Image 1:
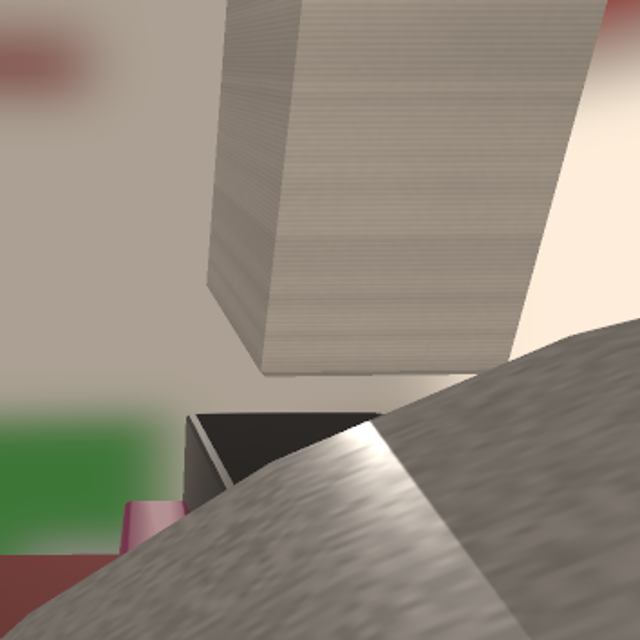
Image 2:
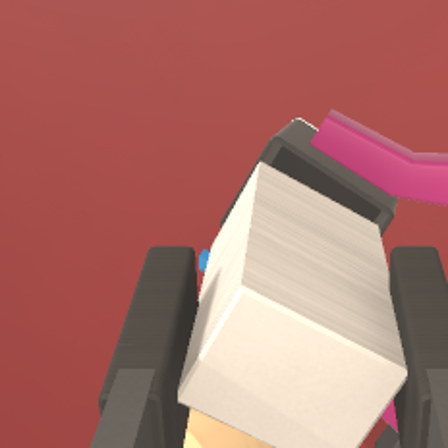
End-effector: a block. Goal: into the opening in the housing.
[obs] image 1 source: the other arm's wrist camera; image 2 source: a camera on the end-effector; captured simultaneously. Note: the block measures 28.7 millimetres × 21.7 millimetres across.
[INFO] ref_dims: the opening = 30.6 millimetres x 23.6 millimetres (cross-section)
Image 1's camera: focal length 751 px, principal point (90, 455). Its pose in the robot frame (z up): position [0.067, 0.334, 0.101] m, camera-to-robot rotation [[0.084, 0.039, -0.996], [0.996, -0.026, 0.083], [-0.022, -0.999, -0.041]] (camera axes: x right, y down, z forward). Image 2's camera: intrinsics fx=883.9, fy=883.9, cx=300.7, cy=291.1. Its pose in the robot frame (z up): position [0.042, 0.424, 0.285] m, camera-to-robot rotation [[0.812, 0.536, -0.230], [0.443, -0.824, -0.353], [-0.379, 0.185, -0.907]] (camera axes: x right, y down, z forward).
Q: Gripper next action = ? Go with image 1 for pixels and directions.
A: Tilt the block's tail end 3° left and 10° to the far side, pivoting on its leading end. Then push it straight in.
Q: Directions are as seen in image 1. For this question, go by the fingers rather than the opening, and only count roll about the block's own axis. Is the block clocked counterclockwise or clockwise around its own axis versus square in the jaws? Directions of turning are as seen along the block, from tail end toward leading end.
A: clockwise
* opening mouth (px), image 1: (321, 447)
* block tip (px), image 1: (331, 326)
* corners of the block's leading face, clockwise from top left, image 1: (212, 292), (379, 290), (493, 374), (265, 376)
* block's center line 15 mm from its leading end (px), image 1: (355, 175)
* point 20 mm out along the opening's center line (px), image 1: (339, 259)
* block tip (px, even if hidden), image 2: (294, 234)
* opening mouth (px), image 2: (305, 220)
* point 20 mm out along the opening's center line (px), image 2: (290, 243)
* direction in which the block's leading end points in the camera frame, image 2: [0.00, -0.41, 0.91]
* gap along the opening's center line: 13 mm
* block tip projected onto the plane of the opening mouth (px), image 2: (303, 219)
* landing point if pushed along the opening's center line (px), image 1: (320, 446)
